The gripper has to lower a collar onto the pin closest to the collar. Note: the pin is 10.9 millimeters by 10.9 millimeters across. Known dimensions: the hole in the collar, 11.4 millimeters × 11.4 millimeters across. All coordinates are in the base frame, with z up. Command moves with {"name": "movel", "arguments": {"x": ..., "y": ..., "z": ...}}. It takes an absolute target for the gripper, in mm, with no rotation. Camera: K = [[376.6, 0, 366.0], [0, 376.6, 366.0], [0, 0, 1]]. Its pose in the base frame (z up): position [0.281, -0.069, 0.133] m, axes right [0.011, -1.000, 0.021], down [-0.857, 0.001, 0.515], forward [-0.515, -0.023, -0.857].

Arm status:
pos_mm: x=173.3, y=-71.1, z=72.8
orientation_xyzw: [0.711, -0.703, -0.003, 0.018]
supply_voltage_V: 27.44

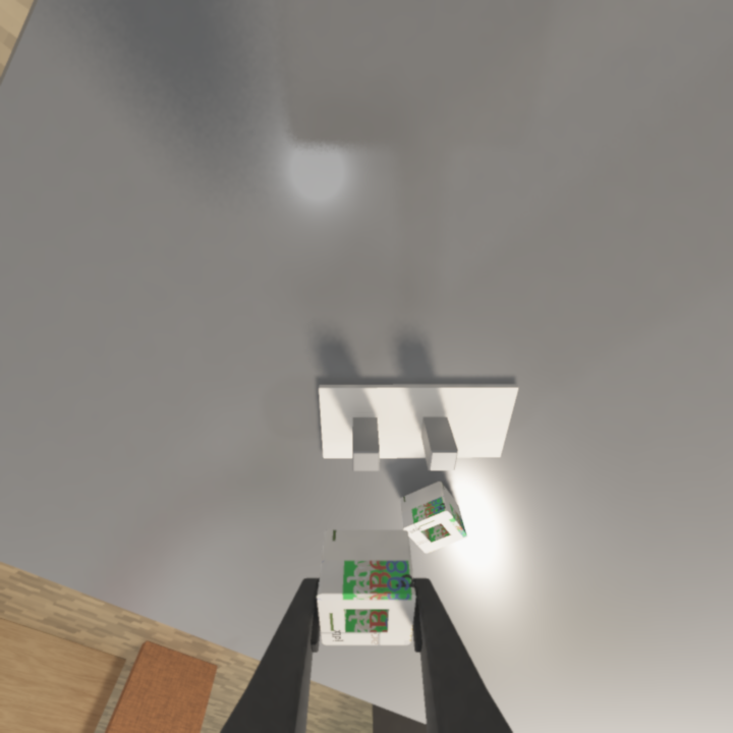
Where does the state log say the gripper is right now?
x=173.3, y=-71.1, z=72.8
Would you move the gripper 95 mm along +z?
{"name": "movel", "arguments": {"x": 173.3, "y": -71.1, "z": 167.8}}
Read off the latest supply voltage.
27.44 V
